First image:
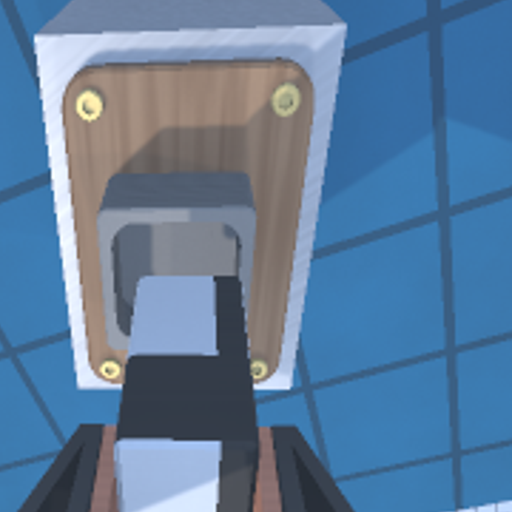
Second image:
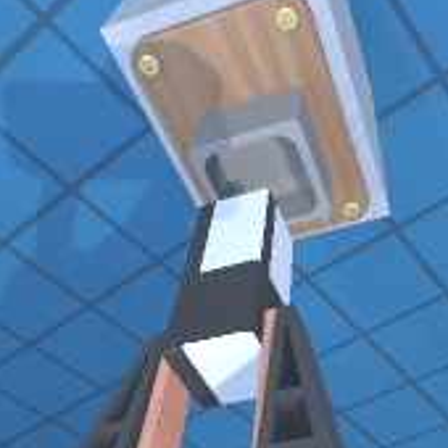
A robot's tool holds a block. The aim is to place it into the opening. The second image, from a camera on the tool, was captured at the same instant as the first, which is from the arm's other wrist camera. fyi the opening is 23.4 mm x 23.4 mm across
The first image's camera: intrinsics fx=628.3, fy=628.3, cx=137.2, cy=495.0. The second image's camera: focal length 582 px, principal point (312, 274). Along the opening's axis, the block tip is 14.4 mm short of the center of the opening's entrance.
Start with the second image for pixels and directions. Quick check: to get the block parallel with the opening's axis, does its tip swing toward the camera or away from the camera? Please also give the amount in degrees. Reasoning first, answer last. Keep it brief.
If it were straight, the block would be seen about 38° from end-on
It's seen about 37° from end-on
Its rear end leans 38 - 37 = 1° toward the camera, so its tip points away from the camera
Answer: toward, 1 degree
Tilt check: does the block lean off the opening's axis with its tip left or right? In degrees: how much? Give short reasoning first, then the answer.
Tip at (247, 224)
30 mm back along its center line: (232, 319)
If it were straight, that would be at (233, 320)
The difference has a component of 0.2 px left
At about 5.3 px/mm, that's 0.2 / 5.3 = 0.0 mm
Its rear end leans asin(0.0 / 30) = 0° that way
Answer: 0 degrees
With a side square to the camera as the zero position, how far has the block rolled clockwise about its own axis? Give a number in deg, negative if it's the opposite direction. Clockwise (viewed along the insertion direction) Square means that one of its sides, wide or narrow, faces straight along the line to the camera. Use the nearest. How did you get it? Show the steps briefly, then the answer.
Across its tip, its midline runs from (216, 233) to (279, 216)
Square to the camera, that would run from (213, 219) to (280, 230)
So it's rolled about 29° counterclockwise
Answer: -29
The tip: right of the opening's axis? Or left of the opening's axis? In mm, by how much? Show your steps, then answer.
Tip at (247, 224), opening at (262, 185)
Gap along the axis ≈ 14.4 mm
Pushed straight in, it lands at (252, 189)
Its miss has a component of 8.5 px left
Scale that way ≈ 4.09 px/mm
Offset = 8.5 / 4.09 = 2.1 mm
Answer: left, 2.1 mm
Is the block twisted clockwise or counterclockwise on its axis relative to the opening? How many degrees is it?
0 degrees
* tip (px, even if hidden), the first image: (188, 321)
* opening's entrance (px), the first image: (175, 285)
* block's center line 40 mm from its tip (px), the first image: (185, 480)
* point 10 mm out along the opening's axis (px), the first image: (174, 311)
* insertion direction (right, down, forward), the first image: [0.07, -0.70, 0.71]
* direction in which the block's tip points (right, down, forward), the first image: [0.07, -0.70, 0.71]
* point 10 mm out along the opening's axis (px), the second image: (259, 209)
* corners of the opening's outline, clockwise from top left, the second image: (198, 158), (291, 131), (321, 210), (236, 233)
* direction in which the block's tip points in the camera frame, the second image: [0.01, -0.66, 0.75]
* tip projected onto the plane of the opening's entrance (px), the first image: (189, 283)
